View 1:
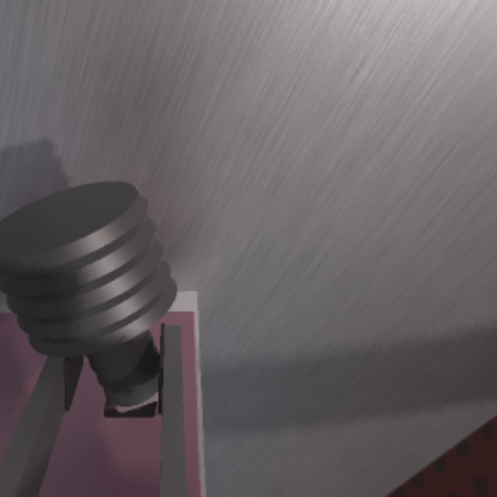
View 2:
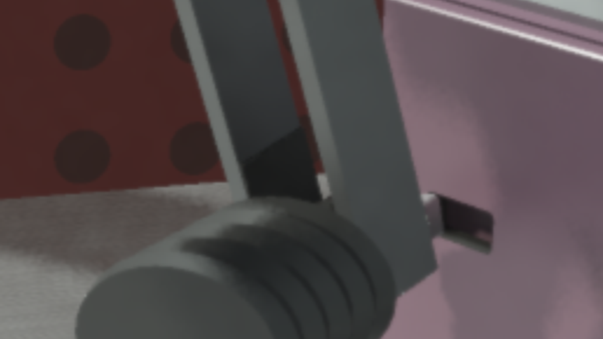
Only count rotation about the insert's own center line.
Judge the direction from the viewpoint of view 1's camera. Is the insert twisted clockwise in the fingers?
no
